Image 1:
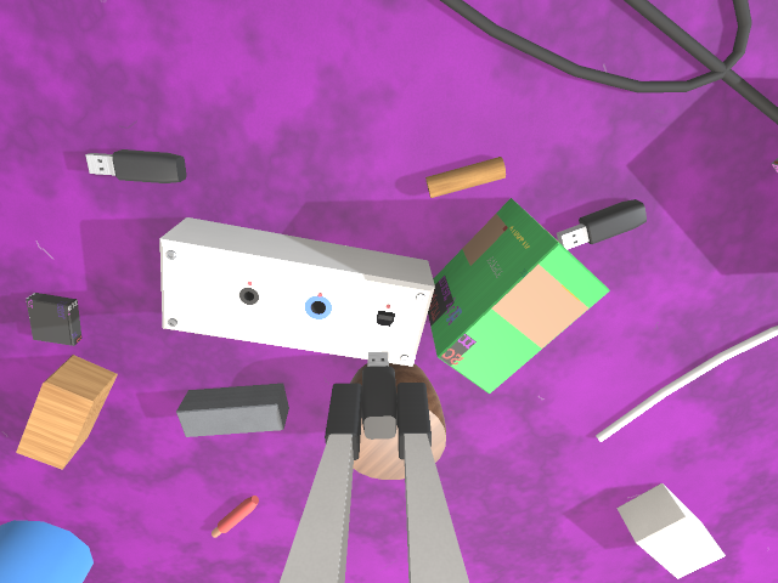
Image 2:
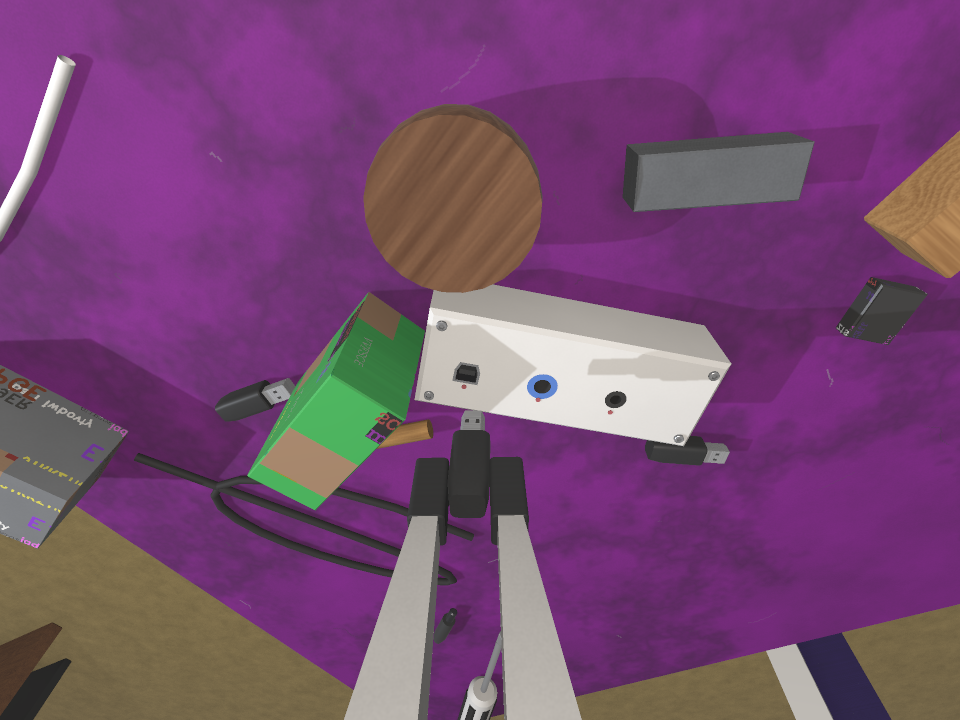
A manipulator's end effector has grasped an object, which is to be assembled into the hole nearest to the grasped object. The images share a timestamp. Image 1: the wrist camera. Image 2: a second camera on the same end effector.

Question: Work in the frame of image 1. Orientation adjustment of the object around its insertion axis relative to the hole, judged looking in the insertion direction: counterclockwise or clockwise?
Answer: clockwise
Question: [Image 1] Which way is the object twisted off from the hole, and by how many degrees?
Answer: Counterclockwise, 12.3°
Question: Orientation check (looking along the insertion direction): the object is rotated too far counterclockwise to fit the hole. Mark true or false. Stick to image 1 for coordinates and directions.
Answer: True
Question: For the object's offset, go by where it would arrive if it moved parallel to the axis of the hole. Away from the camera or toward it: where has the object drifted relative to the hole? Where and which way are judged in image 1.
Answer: Away from it
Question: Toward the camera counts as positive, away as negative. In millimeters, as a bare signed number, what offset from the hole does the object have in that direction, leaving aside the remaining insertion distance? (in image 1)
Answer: -1.7
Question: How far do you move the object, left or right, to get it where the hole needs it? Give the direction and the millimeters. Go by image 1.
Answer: 3.4 mm right
